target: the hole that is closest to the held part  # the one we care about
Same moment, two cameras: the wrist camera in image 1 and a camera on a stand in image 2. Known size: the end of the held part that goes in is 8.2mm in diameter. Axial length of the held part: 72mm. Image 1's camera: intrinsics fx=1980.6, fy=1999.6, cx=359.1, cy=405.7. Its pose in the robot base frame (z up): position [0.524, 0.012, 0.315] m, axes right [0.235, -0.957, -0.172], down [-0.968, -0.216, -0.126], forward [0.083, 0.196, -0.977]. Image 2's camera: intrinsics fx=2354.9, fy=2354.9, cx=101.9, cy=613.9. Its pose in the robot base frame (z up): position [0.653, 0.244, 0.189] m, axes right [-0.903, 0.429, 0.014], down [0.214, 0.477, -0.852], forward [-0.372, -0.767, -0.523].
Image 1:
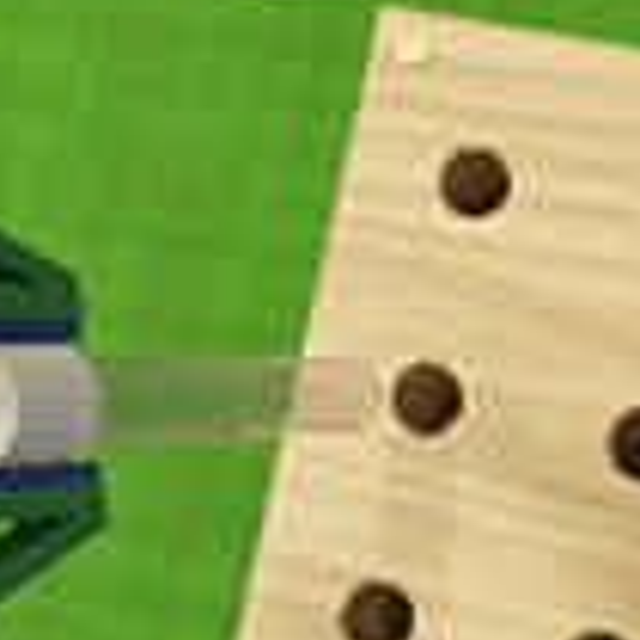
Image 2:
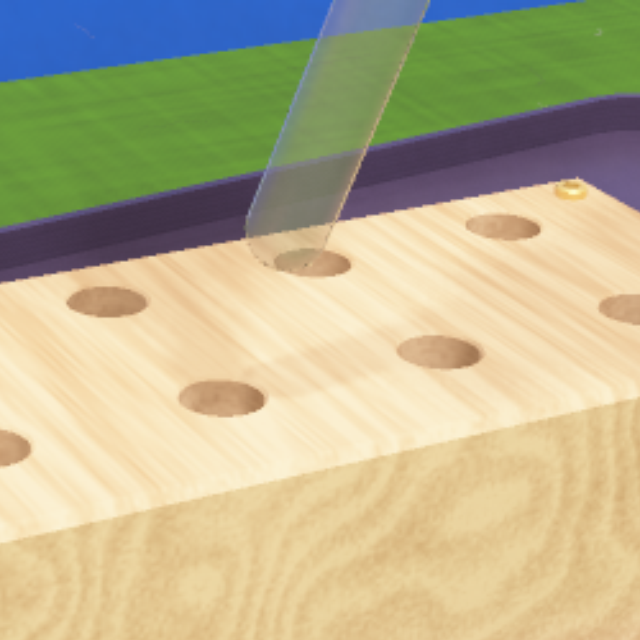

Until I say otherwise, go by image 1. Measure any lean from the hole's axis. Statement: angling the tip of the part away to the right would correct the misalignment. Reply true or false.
false
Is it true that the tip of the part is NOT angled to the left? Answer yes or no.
yes
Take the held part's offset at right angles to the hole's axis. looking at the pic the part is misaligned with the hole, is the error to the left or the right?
to the left
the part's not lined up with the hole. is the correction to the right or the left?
to the right
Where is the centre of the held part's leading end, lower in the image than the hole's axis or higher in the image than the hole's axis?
lower
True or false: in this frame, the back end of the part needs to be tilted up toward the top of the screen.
True
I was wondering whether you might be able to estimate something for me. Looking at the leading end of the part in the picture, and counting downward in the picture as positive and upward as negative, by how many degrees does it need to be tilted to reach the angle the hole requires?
+8°
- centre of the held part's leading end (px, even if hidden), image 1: (362, 393)
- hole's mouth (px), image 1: (426, 398)
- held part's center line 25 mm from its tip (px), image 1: (254, 397)
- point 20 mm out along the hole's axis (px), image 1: (401, 374)
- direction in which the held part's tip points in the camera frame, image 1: [0.44, -0.02, 0.90]
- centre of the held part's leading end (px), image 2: (272, 263)
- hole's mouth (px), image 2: (221, 395)
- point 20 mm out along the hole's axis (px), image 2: (230, 213)
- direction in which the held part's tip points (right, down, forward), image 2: [-0.30, 0.74, 0.61]
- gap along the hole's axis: 16.0 mm
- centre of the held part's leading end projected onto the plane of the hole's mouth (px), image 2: (264, 409)
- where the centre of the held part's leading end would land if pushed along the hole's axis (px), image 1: (385, 410)
